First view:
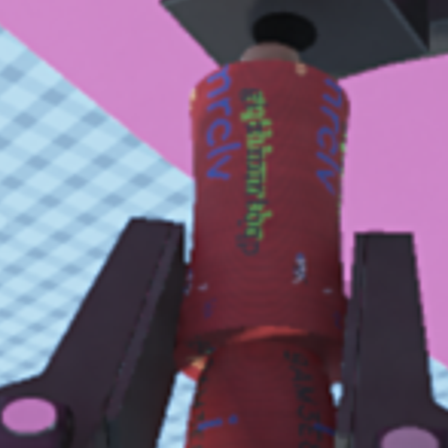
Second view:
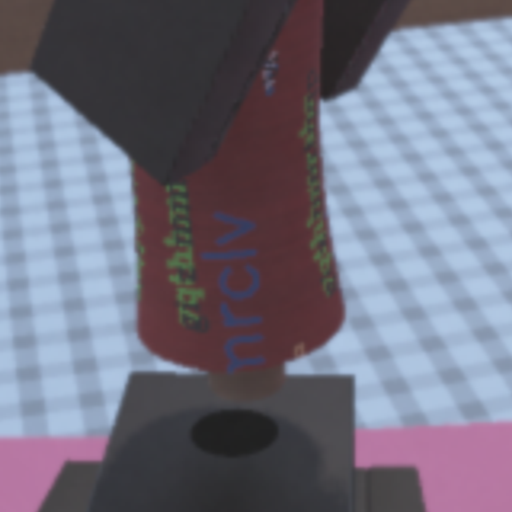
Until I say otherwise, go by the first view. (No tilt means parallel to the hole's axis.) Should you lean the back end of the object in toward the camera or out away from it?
toward

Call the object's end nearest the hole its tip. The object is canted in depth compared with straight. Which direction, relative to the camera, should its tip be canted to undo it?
Away from the camera

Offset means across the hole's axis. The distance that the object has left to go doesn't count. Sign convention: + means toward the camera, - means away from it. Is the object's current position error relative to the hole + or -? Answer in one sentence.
The error is +.

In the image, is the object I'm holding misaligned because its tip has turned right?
No

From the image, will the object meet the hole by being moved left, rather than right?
No

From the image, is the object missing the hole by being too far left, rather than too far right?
Yes

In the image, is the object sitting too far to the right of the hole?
No
